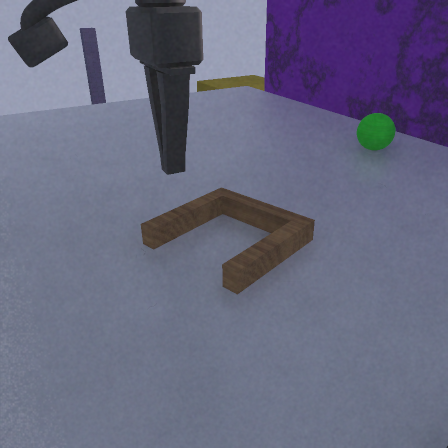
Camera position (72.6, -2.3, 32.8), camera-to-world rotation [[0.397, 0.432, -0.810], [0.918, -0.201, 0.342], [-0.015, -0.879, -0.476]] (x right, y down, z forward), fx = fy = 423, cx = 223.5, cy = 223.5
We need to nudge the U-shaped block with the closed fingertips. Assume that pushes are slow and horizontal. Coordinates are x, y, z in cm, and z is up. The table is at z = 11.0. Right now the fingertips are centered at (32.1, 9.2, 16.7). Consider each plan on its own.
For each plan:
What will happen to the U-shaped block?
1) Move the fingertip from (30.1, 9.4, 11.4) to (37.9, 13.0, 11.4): It slides along with almost no turn.
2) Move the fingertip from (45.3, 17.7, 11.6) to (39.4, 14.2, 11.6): It slides along with almost no turn.
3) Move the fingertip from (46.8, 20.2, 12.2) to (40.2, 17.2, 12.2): It slides, and turns counterclockwise by about 10° (seen from above).
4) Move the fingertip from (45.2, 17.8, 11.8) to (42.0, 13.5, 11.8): It slides, and turns clockwise by about 15° (seen from above).
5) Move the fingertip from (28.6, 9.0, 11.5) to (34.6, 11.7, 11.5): It slides along with almost no turn.
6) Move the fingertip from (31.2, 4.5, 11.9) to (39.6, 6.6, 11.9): It slides, and turns counterclockwise by about 25° (seen from above).
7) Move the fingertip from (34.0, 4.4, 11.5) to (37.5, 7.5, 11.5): It slides, and turns counterclockwise by about 15° (seen from above).
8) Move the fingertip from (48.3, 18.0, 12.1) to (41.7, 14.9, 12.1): It slides along with almost no turn.
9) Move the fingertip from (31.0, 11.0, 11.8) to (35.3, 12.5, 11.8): It slides along with almost no turn.
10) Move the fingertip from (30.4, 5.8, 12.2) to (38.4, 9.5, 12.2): It slides, and turns counterclockwise by about 20° (seen from above).
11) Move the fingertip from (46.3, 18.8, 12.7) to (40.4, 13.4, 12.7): It slides, and turns clockwise by about 10° (seen from above).
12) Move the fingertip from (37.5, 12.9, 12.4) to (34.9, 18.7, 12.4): It slides, and turns clockwise by about 15° (seen from above).
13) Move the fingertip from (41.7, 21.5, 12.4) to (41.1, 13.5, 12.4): It slides, and turns clockwise by about 30° (seen from above).
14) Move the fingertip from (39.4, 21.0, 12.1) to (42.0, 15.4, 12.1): It slides, and turns clockwise by about 25° (seen from above).
